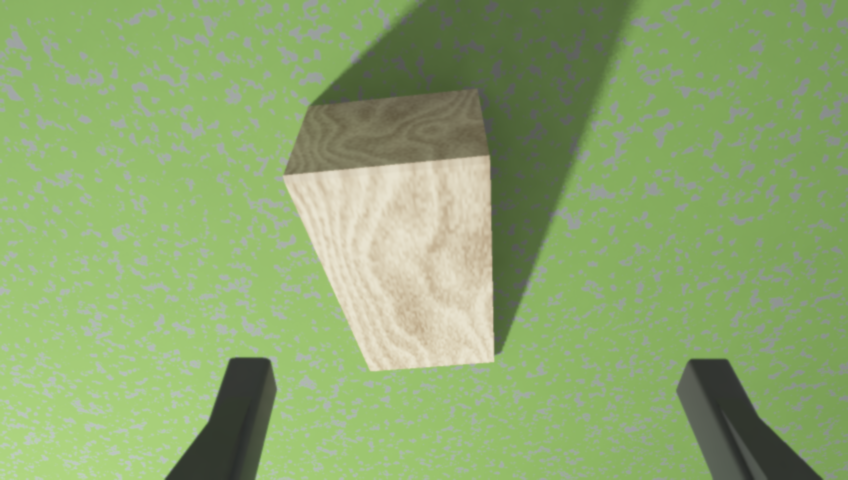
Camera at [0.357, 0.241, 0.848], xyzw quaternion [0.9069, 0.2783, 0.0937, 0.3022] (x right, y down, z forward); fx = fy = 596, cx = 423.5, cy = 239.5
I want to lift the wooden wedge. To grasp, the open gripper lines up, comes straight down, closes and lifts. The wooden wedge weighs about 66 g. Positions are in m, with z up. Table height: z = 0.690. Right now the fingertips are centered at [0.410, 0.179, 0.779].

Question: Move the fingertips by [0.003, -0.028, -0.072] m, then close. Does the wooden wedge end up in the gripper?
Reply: Yes

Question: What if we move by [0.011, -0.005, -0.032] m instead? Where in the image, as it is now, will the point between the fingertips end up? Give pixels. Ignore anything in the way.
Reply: [491, 295]

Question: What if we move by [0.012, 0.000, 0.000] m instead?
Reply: [532, 399]

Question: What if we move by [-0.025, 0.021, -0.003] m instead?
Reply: [428, 215]

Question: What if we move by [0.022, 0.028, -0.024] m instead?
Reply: [643, 243]

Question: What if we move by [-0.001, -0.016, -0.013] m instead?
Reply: [421, 366]

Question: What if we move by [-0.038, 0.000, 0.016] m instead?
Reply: [258, 360]

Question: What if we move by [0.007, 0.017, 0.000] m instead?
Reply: [576, 331]
